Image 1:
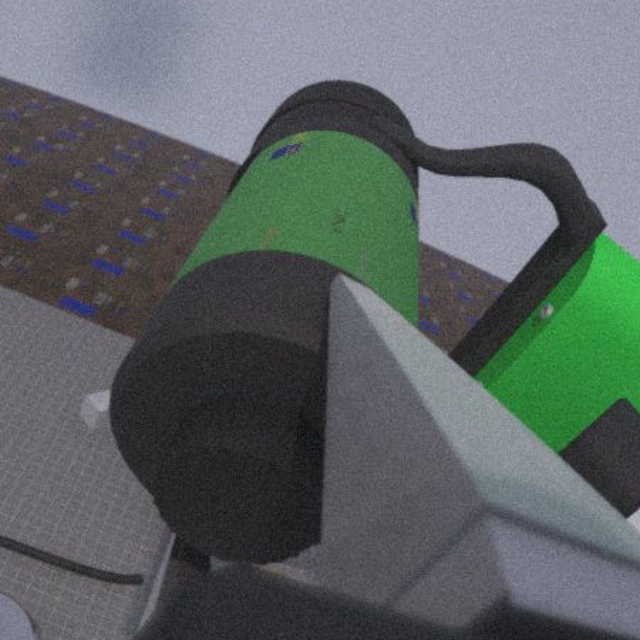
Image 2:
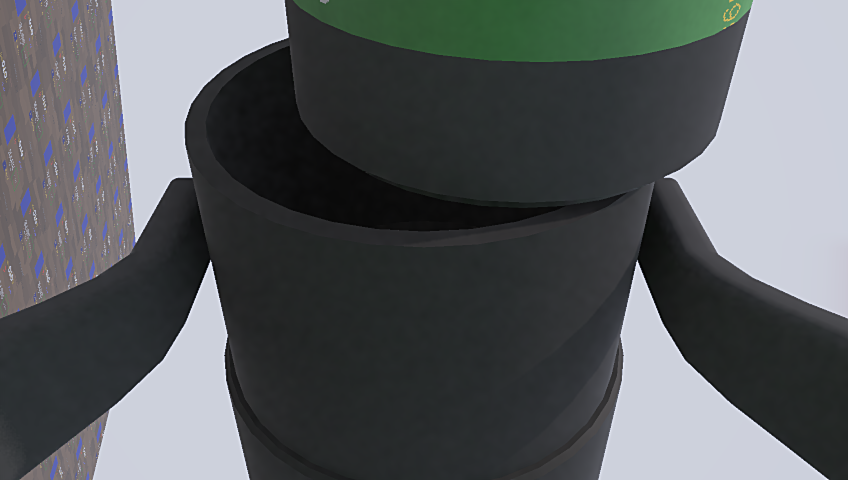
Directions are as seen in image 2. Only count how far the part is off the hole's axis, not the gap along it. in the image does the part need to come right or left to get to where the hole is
left

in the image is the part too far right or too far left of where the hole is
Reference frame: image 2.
too far right

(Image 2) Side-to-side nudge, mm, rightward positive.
-9 mm

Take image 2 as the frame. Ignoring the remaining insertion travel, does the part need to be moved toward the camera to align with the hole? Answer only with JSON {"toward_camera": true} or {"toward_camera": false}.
{"toward_camera": true}
